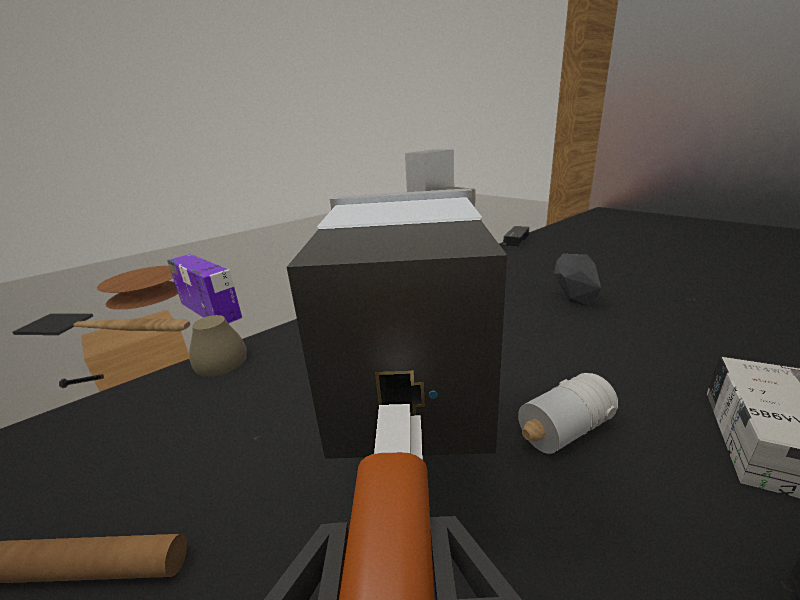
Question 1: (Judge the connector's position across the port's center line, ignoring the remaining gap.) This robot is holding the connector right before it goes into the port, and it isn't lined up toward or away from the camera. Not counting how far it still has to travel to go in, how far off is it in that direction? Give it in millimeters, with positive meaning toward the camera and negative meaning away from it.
-3 mm
